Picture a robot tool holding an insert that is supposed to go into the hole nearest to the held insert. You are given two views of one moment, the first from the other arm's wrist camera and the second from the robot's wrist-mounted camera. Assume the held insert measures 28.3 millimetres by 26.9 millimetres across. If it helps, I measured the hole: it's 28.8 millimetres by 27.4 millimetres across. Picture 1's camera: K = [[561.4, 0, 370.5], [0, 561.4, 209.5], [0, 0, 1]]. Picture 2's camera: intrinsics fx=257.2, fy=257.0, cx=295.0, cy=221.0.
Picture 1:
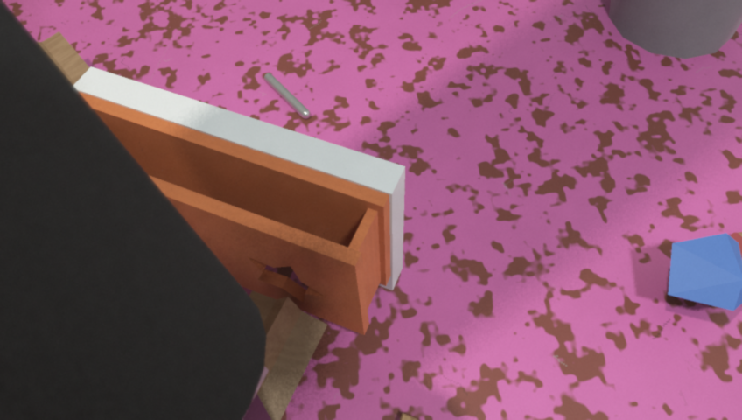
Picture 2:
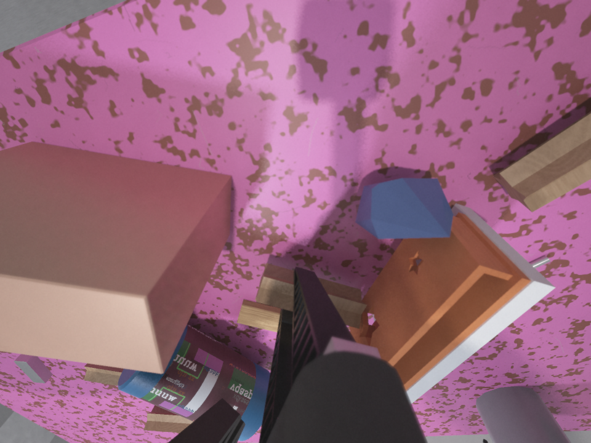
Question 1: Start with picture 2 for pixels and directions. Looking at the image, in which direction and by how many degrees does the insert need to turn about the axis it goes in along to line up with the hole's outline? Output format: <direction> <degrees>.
clockwise 11
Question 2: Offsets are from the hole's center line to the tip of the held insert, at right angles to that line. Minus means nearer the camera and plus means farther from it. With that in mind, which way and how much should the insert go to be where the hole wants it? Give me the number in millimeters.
-10.5 mm
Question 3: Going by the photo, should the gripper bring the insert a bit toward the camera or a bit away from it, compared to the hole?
A bit toward the camera, 10.5 mm.
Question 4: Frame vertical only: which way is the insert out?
Toward the top
